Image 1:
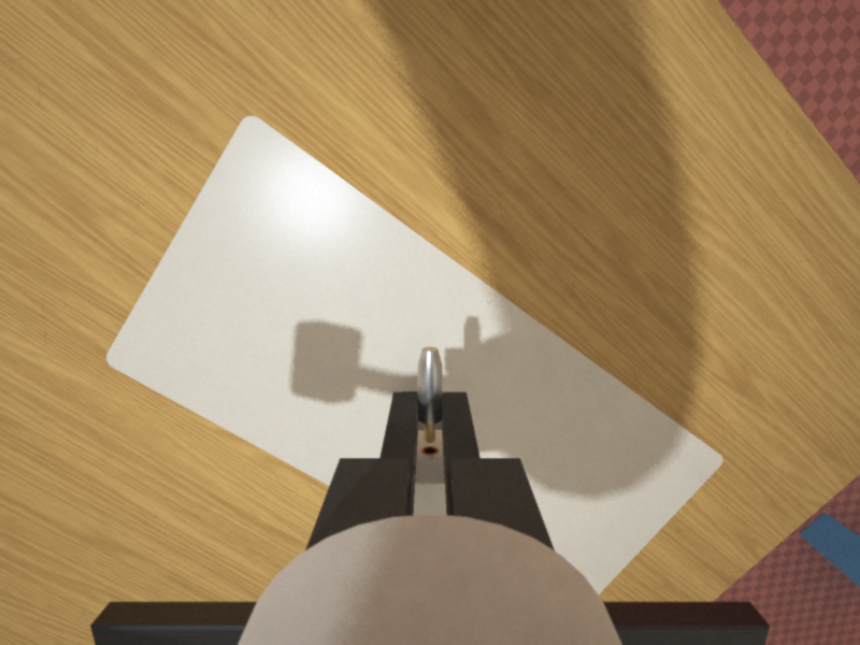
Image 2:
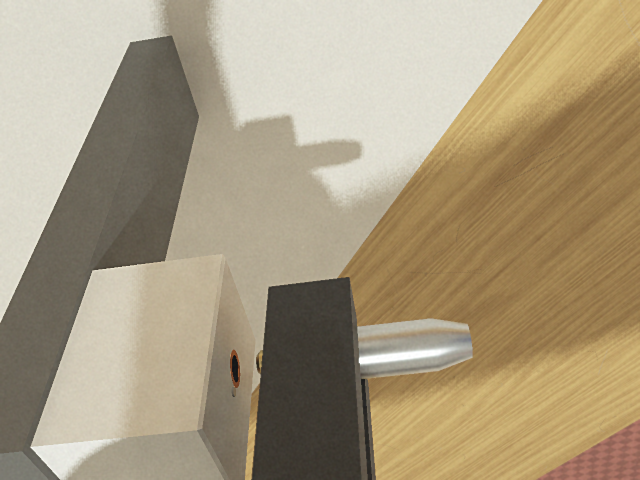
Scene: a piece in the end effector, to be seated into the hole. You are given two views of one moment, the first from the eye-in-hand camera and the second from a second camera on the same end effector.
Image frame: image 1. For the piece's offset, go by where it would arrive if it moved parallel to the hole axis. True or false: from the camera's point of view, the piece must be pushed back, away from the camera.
False
